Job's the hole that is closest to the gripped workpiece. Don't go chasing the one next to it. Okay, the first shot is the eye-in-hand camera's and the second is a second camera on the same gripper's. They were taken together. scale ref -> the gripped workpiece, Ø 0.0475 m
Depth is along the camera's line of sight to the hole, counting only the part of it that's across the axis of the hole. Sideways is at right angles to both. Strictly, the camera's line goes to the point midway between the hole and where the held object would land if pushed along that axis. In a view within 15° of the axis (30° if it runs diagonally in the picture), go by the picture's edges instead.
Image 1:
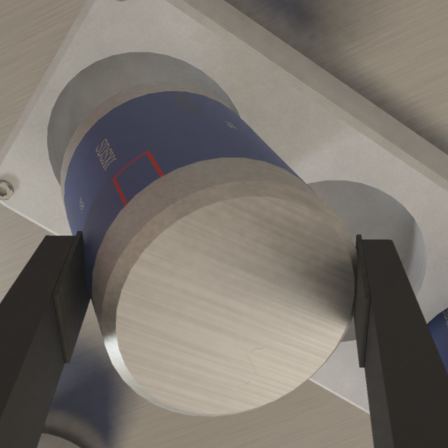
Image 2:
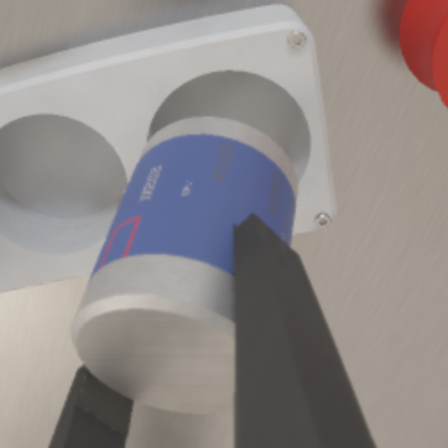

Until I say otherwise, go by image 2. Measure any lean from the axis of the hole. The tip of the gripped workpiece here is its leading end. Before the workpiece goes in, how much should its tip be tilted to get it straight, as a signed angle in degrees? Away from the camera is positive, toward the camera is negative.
+14°
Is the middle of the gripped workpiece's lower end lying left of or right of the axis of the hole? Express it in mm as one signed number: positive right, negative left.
-4.3
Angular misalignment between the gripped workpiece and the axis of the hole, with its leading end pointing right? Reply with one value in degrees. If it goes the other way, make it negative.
14
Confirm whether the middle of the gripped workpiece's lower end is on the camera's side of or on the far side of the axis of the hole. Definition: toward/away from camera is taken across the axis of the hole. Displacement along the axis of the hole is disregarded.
Far side
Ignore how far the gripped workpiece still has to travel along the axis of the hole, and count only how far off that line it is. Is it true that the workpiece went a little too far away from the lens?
Yes
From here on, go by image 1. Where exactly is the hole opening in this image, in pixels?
(147, 151)
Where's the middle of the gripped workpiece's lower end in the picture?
(159, 176)
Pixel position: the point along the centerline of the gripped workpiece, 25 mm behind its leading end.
(184, 217)
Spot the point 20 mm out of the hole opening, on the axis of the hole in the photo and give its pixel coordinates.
(135, 182)
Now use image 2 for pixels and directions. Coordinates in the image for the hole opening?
(229, 149)
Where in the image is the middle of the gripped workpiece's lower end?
(218, 178)
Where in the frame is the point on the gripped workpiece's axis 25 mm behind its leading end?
(201, 239)
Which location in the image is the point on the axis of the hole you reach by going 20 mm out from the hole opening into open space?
(233, 177)
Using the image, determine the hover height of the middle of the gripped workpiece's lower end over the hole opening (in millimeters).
14.5
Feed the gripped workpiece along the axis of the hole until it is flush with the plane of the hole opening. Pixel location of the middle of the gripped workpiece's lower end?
(216, 158)
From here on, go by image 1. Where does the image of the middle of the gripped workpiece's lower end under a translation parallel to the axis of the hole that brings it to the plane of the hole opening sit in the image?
(167, 153)
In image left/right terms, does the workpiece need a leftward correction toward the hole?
Yes
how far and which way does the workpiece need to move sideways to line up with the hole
4.9 mm left
